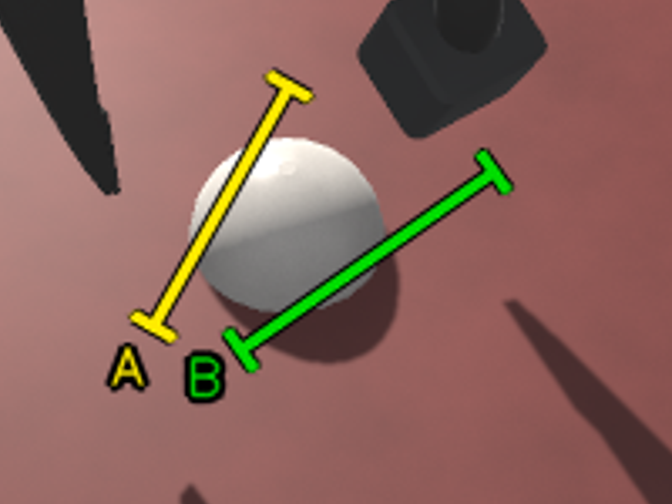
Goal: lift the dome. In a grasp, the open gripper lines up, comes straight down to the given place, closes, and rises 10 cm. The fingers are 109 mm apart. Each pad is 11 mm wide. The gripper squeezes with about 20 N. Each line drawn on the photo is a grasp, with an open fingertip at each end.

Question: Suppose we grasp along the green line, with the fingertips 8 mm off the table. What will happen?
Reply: A finger catches its edge, and pushes it aside.
